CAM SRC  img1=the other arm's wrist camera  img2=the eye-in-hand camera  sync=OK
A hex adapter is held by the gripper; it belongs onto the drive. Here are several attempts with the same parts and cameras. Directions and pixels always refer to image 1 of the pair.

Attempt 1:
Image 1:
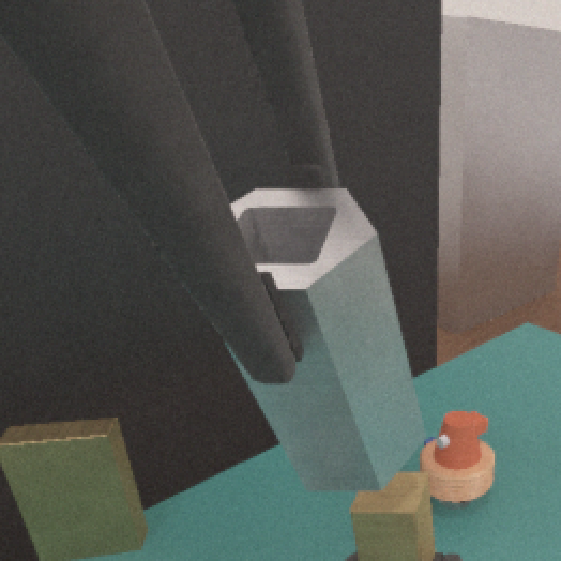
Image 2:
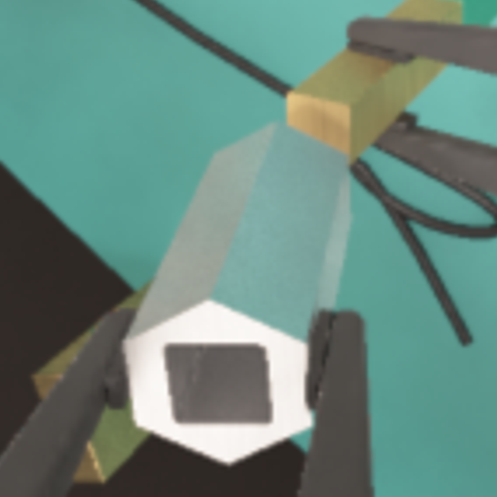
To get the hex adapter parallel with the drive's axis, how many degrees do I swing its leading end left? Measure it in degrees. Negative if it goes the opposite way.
6.8
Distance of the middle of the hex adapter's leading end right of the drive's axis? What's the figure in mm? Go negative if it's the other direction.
-5
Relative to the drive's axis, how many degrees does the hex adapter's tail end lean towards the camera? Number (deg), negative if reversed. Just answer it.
19.7
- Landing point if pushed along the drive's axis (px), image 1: [365, 490]

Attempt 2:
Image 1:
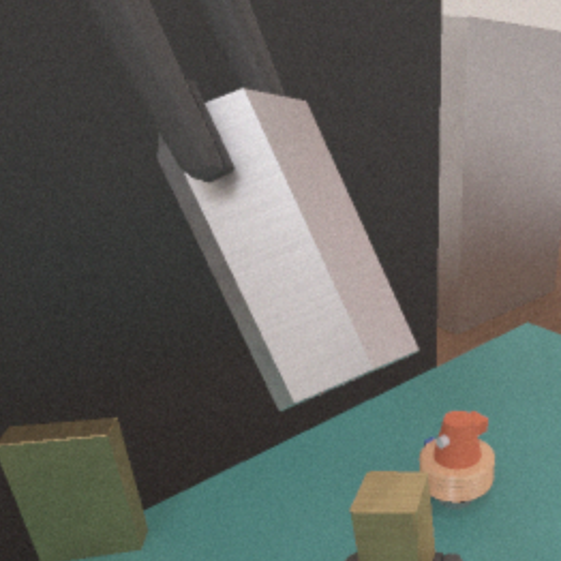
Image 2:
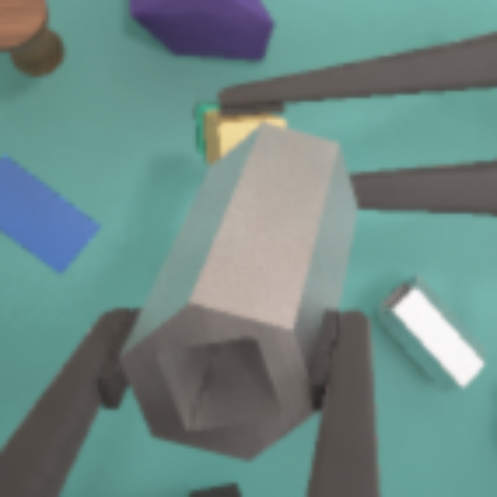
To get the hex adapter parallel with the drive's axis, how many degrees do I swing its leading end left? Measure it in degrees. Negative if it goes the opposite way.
16.1
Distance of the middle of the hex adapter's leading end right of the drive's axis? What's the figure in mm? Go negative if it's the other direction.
-4
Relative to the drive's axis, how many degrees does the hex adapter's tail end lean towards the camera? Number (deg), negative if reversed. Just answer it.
-26.5
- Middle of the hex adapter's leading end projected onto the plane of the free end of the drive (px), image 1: [368, 498]

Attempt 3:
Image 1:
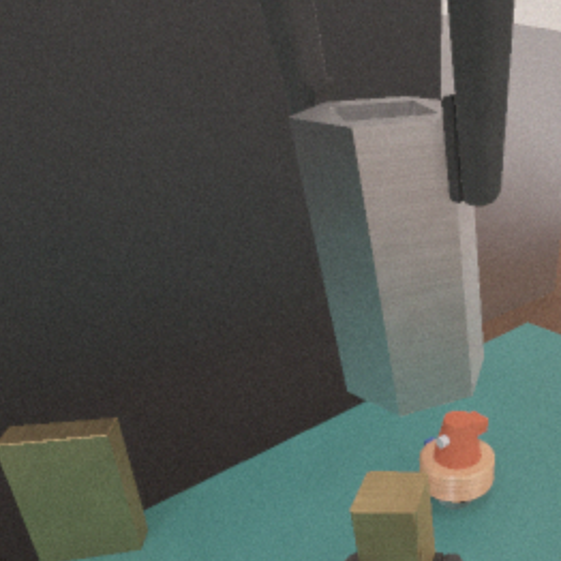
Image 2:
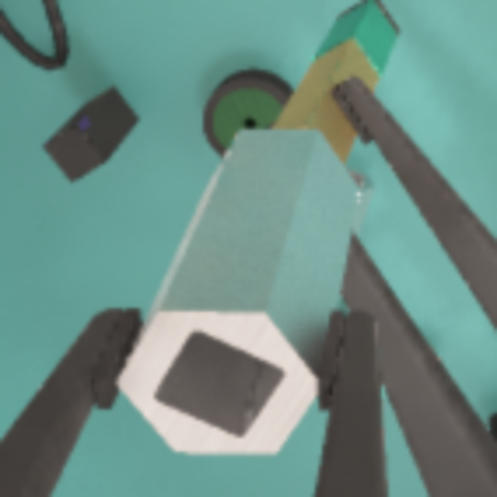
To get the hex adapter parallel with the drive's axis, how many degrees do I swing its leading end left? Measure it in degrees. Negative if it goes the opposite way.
2.1
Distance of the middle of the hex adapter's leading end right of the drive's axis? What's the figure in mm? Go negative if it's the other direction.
8
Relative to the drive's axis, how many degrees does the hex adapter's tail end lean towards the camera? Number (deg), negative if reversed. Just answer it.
5.7
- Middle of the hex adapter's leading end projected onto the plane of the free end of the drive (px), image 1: [428, 477]

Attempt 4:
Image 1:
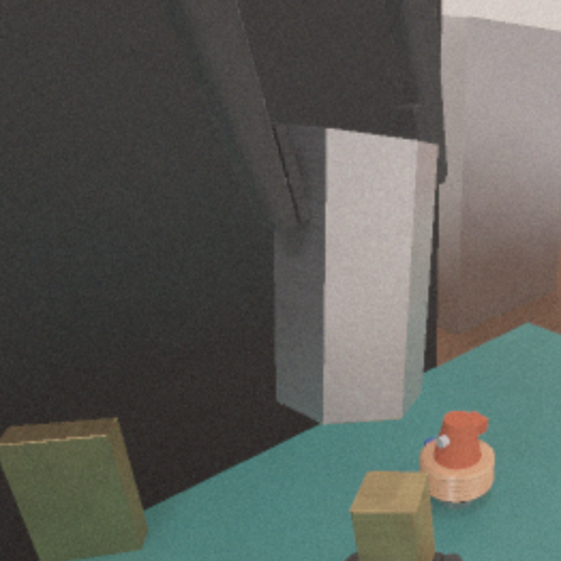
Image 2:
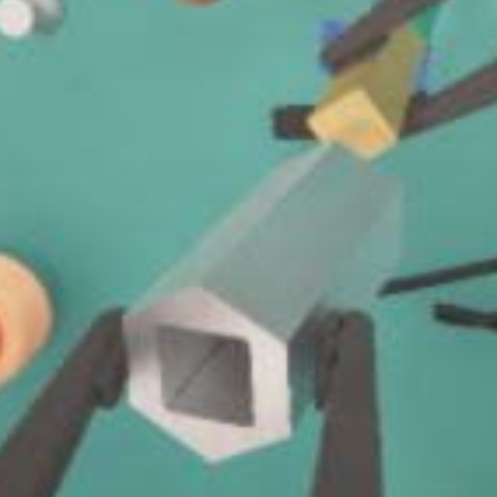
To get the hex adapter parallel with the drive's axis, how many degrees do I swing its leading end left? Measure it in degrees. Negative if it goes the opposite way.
-9.1
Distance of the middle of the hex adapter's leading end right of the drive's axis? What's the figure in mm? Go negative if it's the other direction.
-4
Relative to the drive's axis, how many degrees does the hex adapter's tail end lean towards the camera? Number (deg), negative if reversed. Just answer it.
-5.7
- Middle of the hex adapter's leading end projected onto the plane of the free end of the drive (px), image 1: [366, 483]
